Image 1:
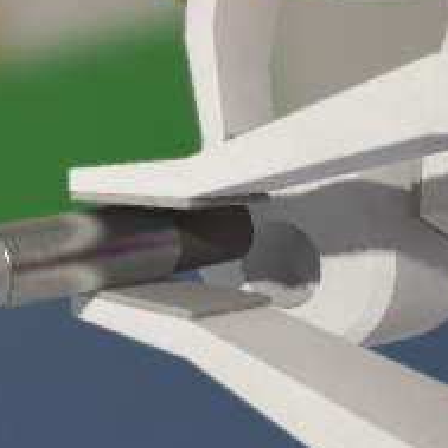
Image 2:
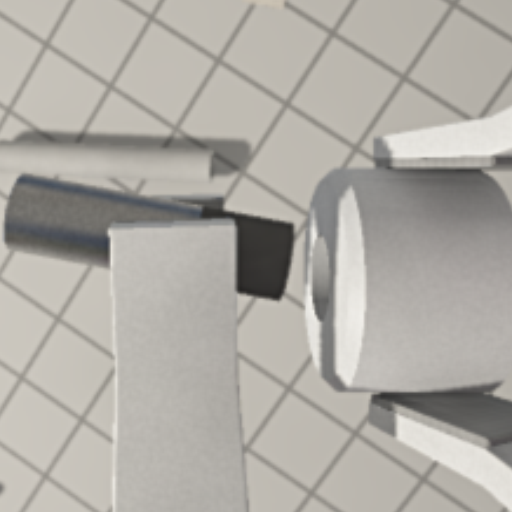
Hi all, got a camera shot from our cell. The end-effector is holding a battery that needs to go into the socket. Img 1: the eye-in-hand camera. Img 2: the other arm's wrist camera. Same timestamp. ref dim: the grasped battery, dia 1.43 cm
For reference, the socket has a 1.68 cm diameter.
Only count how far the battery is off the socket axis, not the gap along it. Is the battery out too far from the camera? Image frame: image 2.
No
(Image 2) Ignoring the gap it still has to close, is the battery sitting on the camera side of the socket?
Yes
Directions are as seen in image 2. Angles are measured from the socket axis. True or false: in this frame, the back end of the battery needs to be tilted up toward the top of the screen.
False
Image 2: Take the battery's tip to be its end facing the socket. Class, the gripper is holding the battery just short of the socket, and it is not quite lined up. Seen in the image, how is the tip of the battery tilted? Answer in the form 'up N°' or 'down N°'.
down 10°
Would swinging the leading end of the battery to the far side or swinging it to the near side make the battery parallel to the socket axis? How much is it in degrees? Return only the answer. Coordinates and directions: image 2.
3° to the far side
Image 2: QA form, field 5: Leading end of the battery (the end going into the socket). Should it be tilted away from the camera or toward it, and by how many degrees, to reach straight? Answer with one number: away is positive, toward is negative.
3°
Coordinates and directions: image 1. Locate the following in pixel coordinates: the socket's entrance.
(278, 264)
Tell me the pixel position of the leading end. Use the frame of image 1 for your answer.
(226, 223)
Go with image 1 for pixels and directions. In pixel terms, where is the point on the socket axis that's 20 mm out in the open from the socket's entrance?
(205, 274)
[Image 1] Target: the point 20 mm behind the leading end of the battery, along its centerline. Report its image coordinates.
(138, 240)
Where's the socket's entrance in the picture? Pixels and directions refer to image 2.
(319, 277)
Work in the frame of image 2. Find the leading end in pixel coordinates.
(287, 262)
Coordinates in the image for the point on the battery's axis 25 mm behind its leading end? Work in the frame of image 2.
(150, 236)
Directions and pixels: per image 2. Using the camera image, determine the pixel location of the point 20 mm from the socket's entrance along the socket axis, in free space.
(215, 276)
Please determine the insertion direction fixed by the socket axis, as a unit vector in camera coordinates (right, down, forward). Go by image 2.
[1.00, 0.01, 0.04]
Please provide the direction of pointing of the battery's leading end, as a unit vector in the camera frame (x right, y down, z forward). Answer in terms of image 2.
[0.98, 0.18, -0.03]
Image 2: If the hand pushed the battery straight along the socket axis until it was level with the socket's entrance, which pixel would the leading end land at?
(330, 262)
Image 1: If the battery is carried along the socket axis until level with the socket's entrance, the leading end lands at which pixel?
(253, 221)
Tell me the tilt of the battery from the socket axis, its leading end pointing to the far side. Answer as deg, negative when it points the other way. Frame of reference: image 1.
-10
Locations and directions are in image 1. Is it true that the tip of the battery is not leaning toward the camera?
No
